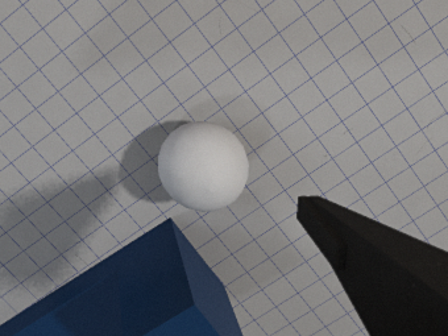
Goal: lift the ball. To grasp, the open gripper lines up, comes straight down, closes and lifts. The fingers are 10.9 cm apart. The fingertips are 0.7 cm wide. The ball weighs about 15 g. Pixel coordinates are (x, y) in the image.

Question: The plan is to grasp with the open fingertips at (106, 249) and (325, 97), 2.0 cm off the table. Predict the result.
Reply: It's held firmly, and lifts cleanly.
